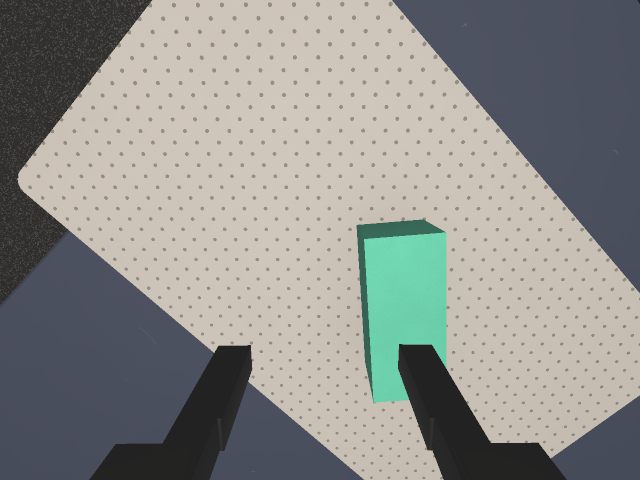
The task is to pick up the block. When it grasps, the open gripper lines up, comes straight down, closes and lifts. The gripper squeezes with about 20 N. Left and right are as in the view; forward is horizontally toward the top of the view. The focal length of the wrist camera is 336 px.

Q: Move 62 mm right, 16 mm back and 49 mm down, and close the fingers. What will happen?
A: A finger hits the block on the way in.
